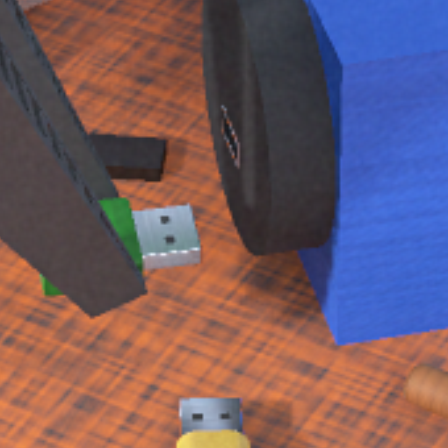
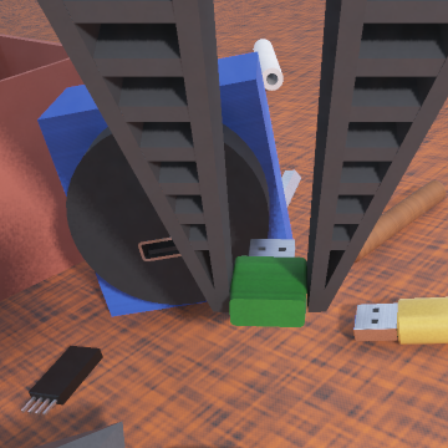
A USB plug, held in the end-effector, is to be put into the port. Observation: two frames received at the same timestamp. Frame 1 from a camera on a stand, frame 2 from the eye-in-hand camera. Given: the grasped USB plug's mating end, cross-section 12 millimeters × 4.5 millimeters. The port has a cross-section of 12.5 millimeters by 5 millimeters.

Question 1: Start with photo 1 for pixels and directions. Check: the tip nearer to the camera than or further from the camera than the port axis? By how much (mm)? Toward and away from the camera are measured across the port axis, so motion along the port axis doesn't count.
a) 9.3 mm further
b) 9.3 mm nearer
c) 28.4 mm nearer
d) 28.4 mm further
c
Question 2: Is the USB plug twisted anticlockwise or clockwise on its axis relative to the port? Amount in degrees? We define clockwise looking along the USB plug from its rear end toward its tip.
clockwise, 10 degrees
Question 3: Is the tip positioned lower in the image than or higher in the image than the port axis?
lower
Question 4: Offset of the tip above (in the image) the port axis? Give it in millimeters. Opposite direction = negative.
-18.1
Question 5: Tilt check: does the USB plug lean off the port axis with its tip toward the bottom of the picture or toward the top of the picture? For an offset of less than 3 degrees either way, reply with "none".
none
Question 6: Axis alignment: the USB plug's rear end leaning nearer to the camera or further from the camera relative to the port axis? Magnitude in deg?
further, 2 degrees
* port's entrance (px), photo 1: (230,137)
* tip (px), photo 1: (196,233)
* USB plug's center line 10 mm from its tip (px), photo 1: (145,240)
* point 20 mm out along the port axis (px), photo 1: (135,151)
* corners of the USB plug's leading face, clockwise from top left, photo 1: (190,203), (202,249), (201,264), (190,218)
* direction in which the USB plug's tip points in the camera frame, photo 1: [0.99, -0.11, 0.09]
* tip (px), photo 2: (272,245)
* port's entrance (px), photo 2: (163,248)
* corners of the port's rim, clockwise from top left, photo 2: (140,244), (181,238), (186,252), (145,259)
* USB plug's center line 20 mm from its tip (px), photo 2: (269,286)
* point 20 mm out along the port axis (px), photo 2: (153,284)
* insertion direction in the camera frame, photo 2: [0.00, -0.53, 0.85]
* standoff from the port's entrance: 15.2 mm
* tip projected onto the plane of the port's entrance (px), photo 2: (272,220)
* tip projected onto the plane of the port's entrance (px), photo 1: (271,222)
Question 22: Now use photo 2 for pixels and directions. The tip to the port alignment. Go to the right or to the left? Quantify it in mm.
left, 30.3 mm
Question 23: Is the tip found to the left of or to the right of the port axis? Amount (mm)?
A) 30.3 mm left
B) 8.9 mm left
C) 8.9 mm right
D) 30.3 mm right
D
